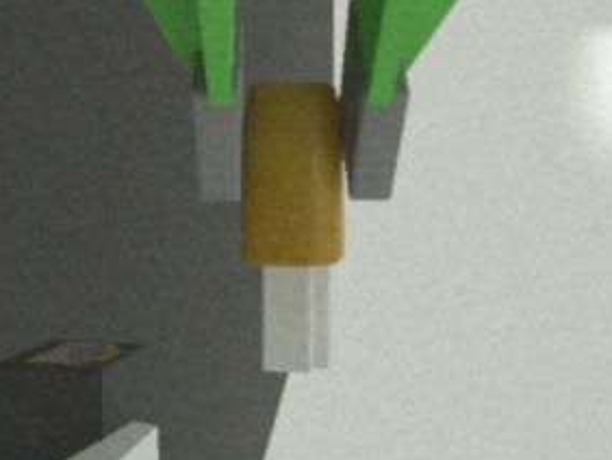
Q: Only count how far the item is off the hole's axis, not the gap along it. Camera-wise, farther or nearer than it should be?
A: Nearer
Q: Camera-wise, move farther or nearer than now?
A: Farther
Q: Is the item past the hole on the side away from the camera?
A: No
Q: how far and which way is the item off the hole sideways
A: 33.2 mm right
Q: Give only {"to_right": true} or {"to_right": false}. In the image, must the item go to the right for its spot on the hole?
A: {"to_right": false}
